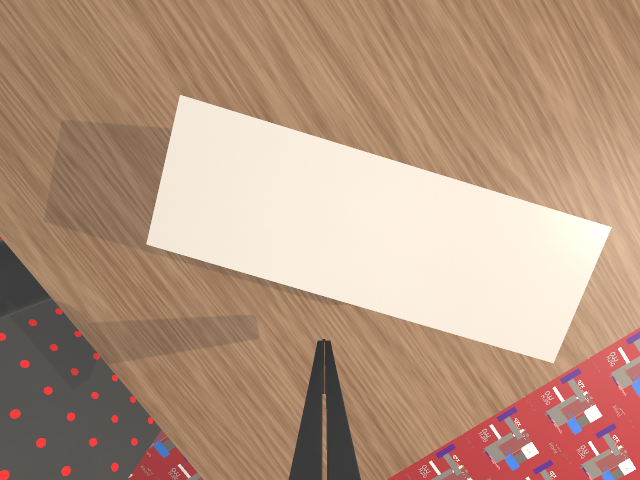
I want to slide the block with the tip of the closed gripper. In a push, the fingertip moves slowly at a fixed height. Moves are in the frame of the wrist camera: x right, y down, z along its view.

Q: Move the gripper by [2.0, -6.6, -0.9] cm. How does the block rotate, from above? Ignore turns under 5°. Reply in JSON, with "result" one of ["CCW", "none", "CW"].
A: {"result": "none"}
